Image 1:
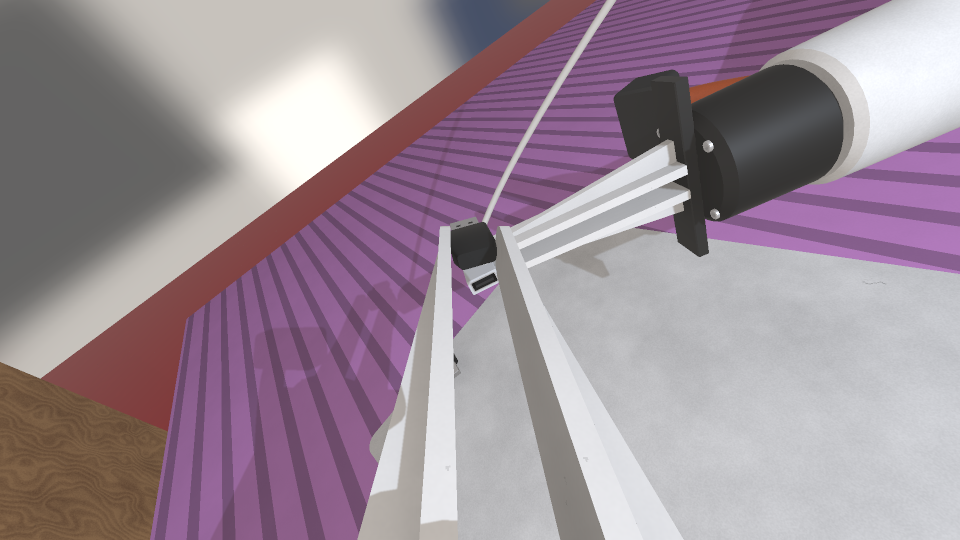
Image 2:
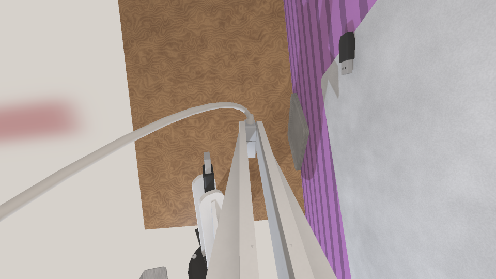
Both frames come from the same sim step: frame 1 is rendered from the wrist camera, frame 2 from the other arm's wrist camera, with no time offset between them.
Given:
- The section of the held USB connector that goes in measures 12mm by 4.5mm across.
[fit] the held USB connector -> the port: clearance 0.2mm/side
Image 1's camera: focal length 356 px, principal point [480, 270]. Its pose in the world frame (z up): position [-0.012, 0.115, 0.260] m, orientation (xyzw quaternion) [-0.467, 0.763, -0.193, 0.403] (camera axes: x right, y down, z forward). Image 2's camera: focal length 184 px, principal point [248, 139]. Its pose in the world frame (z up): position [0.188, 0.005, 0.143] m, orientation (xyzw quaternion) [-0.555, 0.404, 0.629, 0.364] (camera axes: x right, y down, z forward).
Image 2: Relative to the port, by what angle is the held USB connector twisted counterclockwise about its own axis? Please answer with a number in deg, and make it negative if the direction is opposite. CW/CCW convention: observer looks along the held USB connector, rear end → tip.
-12
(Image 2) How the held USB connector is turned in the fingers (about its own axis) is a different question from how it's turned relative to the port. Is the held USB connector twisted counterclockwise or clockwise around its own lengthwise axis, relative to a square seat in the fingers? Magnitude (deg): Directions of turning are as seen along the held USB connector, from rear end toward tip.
Counterclockwise, 14 deg
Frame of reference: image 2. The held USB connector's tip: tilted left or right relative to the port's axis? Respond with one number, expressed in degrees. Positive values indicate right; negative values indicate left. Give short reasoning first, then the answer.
Tip at [206, 155]
30 mm back along its center line: [209, 188]
If it were straight, that would be at [209, 188]
The difference has a component of 0.2 px left
At about 1.27 px/mm, that's 0.2 / 1.27 = 0.2 mm
Its rear end leans asin(0.2 / 30) = 0° that way
=> 0
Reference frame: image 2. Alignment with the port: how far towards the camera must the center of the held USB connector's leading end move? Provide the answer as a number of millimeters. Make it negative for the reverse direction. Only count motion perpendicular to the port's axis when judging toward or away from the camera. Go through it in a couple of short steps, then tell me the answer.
Image 2: tip at [206, 155], port at [249, 152]
Image 1: tip at [463, 224], port at [484, 282]
Let g be the gap along the axis, d the offset away from image 2's camera, and s the offset to the right in image 2
s ≈ -31.7 mm
In image 2 it looks 3.1 mm out along the axis: 0.88 g - 0.47 d - 0.06 s = 3.1
In image 1 it looks 0.6 mm across the axis (right is positive): -1.0 d + 0.05 s = 0.6
Solving: g = 0.2 mm, d = -2.2 mm
=> -2.2
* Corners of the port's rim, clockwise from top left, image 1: [470, 283], [493, 272], [497, 280], [475, 291]
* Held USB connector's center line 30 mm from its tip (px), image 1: [474, 252]
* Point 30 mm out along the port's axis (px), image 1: [498, 317]
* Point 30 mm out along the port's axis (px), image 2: [248, 184]
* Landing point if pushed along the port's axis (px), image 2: [206, 155]
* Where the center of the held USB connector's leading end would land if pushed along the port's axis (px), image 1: [463, 224]
